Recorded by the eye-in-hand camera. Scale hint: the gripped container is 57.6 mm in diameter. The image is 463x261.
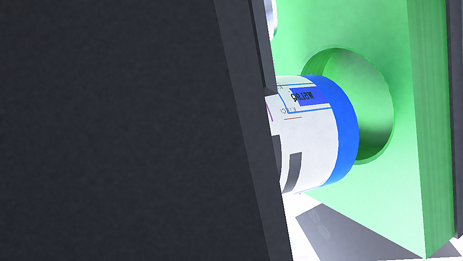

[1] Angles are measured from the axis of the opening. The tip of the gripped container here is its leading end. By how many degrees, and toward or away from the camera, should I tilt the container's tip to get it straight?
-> 5 degrees, toward the camera.

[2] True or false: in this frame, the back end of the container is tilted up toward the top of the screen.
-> True

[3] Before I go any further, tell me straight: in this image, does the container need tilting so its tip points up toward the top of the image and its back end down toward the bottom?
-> Yes

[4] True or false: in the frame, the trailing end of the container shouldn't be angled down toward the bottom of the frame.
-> False

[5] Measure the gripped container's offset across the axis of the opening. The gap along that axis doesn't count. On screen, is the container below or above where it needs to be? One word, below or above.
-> below

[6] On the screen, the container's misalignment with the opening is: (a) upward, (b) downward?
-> (b) downward

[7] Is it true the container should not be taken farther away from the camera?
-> No
